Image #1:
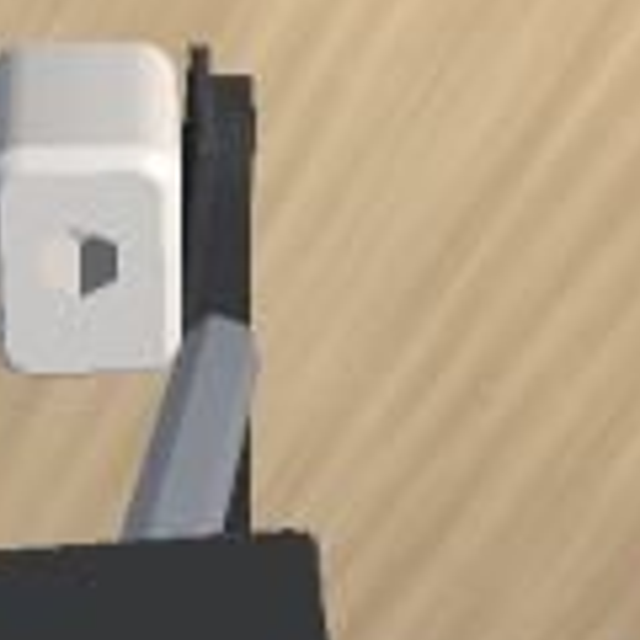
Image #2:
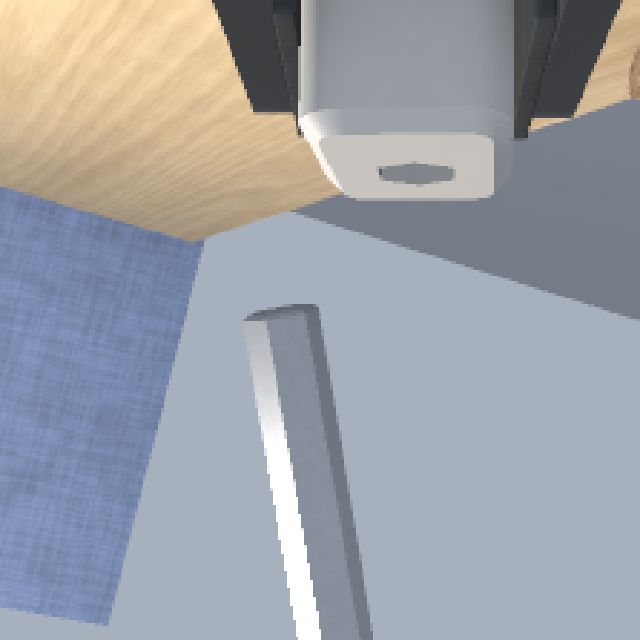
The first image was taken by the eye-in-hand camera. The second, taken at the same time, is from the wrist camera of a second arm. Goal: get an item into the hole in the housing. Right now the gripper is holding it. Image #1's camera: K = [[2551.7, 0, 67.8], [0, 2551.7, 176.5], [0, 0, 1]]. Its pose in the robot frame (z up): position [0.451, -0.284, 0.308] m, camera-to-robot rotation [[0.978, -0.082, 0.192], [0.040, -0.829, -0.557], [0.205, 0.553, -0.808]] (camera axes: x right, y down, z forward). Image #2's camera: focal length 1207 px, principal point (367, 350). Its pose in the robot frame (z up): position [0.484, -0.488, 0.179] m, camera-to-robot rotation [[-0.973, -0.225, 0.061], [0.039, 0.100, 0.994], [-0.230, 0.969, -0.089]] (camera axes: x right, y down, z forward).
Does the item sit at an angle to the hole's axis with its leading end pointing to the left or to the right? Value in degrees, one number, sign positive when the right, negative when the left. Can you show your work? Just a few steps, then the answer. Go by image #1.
Leading end at (221, 349)
20 mm back along its center line: (189, 468)
If it were straight, that would be at (234, 539)
The difference has a component of 44.1 px to the left
At about 15.34 px/mm, that's 44.1 / 15.34 = 2.9 mm
Its tail end leans asin(2.9 / 20) = 8° that way, so its leading end points to the right
So: 8
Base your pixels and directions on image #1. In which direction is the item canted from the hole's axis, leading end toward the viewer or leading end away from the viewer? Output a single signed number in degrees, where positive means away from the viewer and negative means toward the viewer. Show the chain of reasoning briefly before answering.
If it were straight, the item would be seen about 39° from end-on
It's seen about 24° from end-on
Its tail end leans 39 - 24 = 15° toward the viewer, so its leading end points away from the viewer
So: 15
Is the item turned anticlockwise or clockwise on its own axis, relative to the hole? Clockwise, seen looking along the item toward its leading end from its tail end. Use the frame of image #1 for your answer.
Anticlockwise
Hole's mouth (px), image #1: (79, 262)
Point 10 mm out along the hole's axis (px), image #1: (78, 345)
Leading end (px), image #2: (280, 309)
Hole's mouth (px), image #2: (416, 174)
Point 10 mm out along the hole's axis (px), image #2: (415, 302)
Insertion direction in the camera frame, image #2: [0.02, -0.99, 0.11]
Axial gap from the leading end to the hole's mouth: 10.6 mm
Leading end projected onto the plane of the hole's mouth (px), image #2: (283, 174)
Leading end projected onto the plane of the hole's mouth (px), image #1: (215, 262)
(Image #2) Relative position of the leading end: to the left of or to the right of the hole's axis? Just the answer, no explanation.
Left
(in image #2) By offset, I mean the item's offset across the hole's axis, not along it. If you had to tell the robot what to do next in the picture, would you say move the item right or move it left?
I'd say move it right.
